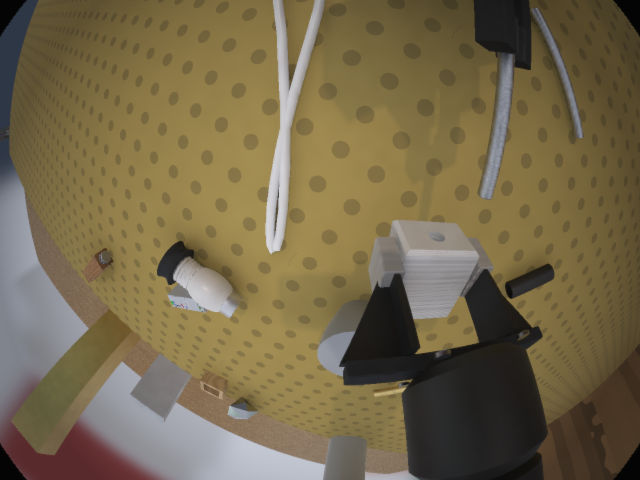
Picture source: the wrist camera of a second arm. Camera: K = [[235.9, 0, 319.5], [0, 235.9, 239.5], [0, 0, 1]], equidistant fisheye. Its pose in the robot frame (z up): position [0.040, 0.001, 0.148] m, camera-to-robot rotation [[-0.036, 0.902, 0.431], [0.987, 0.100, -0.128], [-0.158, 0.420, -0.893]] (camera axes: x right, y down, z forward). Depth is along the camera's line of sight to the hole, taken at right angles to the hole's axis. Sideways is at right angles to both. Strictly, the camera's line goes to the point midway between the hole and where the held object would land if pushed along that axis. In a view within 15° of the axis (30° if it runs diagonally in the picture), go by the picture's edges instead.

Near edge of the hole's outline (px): (434, 240)
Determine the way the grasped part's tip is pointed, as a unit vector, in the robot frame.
[0.99, 0.01, -0.13]
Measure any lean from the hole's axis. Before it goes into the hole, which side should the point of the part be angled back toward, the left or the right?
It should be angled back toward the left.
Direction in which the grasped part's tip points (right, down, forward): [-0.01, 0.84, 0.54]
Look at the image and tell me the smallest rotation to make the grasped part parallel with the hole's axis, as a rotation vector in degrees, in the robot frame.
[0, 2, 0]
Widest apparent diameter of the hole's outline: 18 px
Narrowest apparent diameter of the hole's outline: 9 px
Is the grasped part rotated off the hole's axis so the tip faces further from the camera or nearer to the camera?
Nearer
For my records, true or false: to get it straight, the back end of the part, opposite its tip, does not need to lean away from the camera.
True
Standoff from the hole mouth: 0.0229 m
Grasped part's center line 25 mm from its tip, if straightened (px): (500, 136)
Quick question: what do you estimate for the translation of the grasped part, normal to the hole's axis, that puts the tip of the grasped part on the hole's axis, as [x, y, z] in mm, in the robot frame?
[-0.6, -14.3, -3.7]
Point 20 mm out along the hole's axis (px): (448, 194)
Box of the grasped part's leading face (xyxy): [478, 194, 489, 200]
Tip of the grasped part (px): (484, 197)
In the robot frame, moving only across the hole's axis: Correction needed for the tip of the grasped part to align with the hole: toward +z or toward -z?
-z
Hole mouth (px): (436, 236)
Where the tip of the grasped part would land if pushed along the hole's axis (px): (467, 244)
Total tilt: 3 degrees
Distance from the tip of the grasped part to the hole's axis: 0.0147 m
